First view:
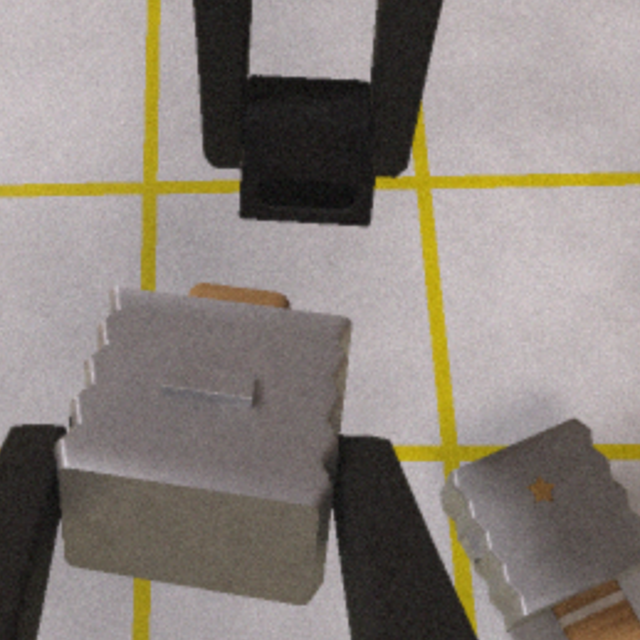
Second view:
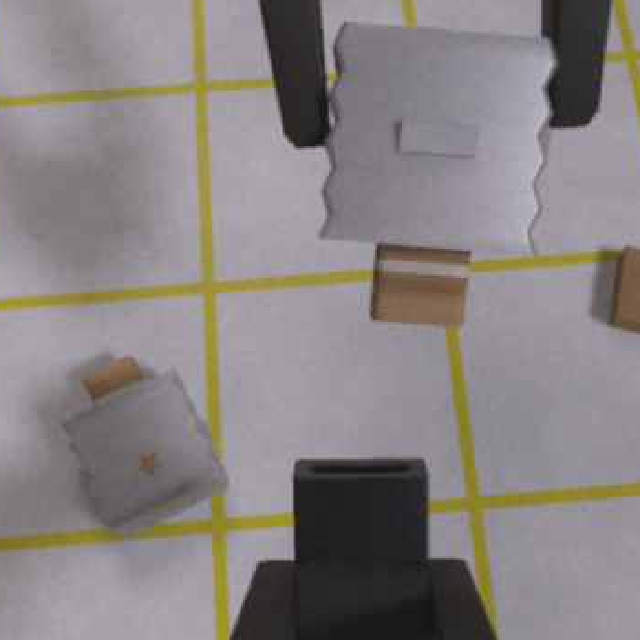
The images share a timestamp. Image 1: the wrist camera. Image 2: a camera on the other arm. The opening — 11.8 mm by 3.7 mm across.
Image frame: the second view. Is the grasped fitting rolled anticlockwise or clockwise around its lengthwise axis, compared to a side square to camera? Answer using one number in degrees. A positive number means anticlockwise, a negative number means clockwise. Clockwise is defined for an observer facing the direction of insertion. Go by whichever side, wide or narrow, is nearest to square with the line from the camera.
4
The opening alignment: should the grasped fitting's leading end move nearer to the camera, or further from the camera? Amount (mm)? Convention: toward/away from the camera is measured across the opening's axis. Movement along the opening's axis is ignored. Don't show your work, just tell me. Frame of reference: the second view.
nearer, 2.7 mm
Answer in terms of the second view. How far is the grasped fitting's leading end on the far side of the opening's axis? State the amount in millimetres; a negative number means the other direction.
2.7
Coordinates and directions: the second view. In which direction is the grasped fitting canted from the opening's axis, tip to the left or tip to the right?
left
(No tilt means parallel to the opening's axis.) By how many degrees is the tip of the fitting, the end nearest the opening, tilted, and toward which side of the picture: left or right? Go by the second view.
6° to the left
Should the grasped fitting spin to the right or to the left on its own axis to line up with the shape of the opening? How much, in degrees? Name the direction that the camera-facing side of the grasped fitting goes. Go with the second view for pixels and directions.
0°
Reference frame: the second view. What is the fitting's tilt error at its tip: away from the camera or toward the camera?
The tip is off by 3° toward the camera.
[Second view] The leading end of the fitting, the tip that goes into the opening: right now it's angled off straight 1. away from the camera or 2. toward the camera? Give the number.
2
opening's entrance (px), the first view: (306, 196)
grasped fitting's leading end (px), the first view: (240, 298)
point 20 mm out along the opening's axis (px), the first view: (305, 302)
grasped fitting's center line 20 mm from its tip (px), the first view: (209, 433)
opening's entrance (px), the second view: (360, 467)
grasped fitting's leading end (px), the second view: (416, 323)
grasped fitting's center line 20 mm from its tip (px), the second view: (431, 152)
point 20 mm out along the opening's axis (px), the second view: (357, 300)
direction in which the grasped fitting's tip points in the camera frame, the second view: [-0.08, 0.99, 0.11]
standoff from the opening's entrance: 16.9 mm
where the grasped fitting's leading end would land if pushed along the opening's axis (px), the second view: (417, 461)
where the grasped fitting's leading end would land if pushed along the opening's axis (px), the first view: (247, 210)
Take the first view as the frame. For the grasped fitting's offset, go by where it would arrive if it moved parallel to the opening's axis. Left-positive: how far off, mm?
7.0 mm
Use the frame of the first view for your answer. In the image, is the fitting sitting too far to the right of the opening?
No
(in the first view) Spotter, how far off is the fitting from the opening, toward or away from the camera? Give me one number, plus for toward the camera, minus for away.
-2.4 mm
